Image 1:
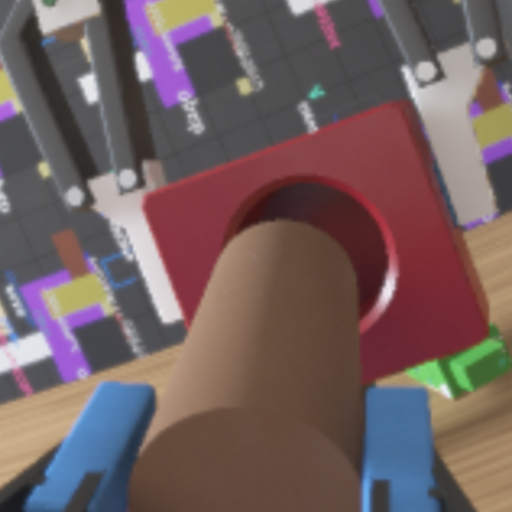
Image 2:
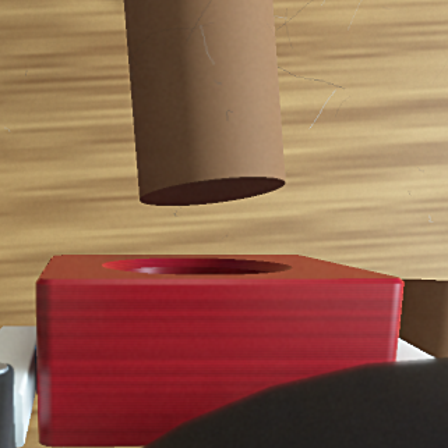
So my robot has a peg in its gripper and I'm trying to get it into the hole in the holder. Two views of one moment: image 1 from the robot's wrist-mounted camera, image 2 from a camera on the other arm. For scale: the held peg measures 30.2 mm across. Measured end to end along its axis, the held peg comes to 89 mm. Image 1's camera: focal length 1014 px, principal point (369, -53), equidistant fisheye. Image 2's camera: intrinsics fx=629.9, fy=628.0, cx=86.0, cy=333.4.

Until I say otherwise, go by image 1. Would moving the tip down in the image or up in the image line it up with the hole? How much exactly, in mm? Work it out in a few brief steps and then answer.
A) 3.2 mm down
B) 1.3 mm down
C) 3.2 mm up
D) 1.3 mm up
Tip at (284, 289), hole at (307, 262)
Gap along the axis ≈ 15.1 mm
Pushed straight in, it lands at (297, 276)
Its miss has a component of 13.9 px down in the image
Scale that way ≈ 4.4 px/mm
Offset = 13.9 / 4.4 = 3.2 mm
Answer: C
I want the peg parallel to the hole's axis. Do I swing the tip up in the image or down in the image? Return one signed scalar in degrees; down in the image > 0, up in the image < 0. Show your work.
Tip at (284, 289)
50 mm back along its center line: (267, 388)
If it were straight, that would be at (224, 351)
The difference has a component of 35.8 px down in the image
At about 5.88 px/mm, that's 35.8 / 5.88 = 6.1 mm
Its rear end leans asin(6.1 / 50) = 7° that way, so its tip points up in the image
Answer: 7
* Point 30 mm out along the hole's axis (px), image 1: (281, 290)
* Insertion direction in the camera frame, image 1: [0.11, 0.13, 0.99]
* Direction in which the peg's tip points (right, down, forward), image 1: [-0.02, 0.00, 1.00]
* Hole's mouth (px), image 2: (194, 265)
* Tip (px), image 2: (210, 192)
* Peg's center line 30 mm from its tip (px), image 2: (200, 49)
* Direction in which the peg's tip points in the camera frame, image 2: [0.08, 1.00, 0.04]
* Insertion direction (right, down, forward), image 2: [0.00, 0.98, 0.20]
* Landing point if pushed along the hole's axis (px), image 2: (208, 264)
